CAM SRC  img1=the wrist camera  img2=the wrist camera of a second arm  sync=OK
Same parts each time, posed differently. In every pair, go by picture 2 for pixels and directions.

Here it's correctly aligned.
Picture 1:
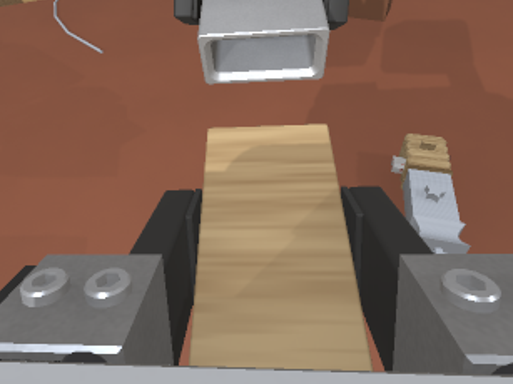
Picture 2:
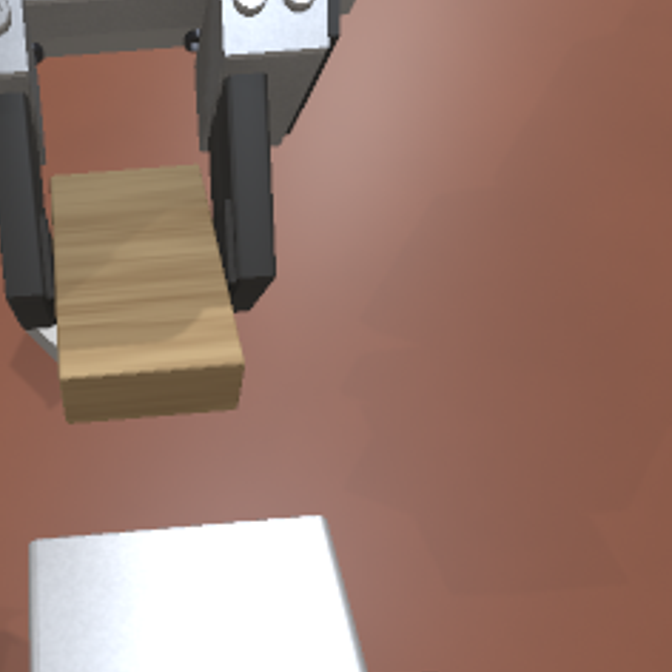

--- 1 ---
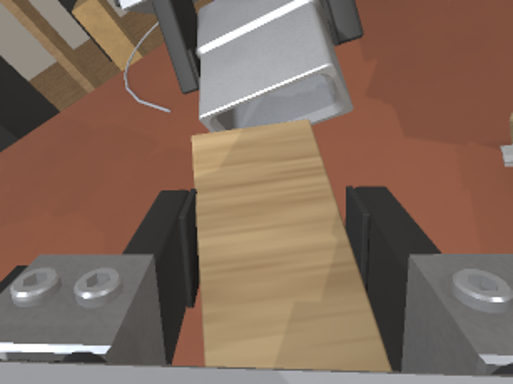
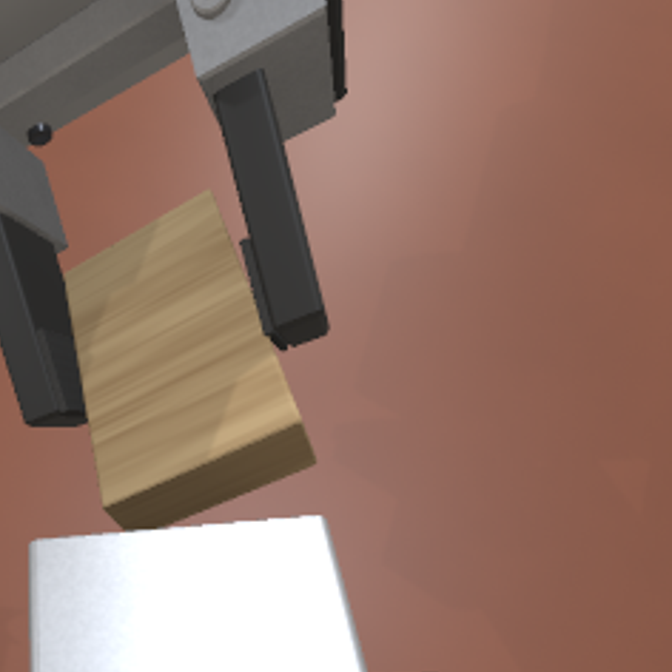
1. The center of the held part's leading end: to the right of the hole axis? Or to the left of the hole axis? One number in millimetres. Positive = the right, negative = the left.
6.8
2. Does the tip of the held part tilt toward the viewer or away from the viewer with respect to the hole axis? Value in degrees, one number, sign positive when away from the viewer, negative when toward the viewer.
-1.6
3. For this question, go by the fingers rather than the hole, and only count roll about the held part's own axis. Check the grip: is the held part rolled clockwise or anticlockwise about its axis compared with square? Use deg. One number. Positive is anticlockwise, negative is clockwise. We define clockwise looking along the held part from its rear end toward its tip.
0.0

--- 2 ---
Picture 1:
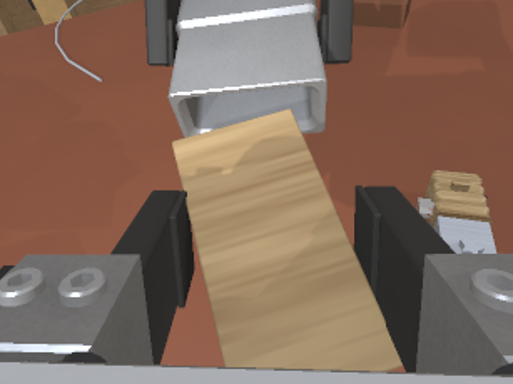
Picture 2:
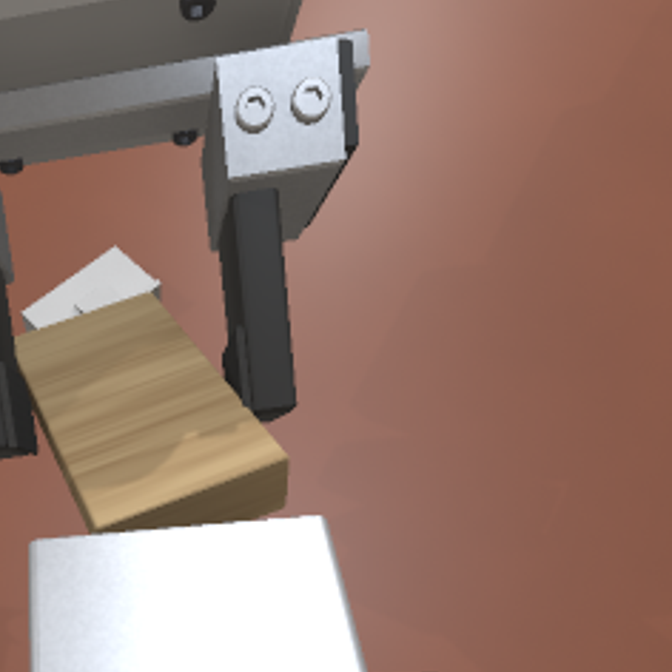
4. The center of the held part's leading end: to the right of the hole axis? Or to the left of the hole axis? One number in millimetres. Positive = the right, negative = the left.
4.3
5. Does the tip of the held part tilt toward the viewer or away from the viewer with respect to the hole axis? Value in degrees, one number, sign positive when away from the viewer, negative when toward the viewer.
-10.0
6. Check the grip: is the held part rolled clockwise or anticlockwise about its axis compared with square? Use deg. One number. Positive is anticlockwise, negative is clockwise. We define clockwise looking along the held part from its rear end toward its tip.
-1.6

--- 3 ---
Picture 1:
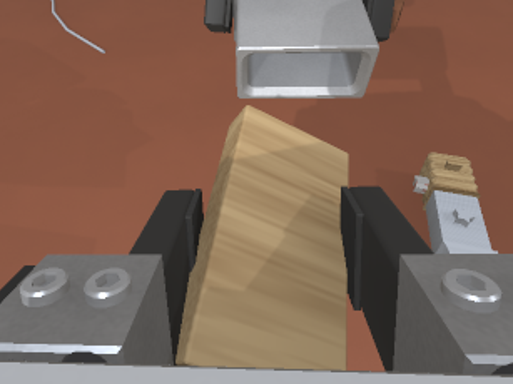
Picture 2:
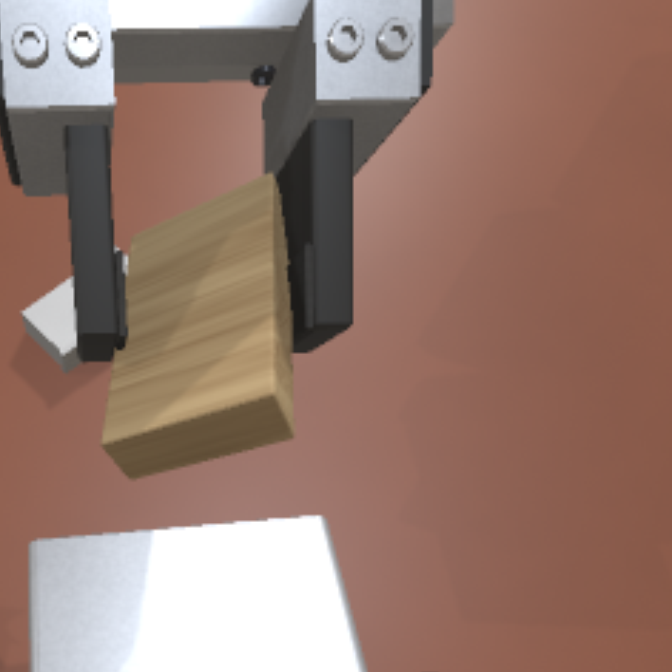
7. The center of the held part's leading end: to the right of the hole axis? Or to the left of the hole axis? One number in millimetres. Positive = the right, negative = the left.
5.9
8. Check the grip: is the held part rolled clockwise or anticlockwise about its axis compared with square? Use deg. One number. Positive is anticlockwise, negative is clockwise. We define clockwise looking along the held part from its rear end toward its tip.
-30.2
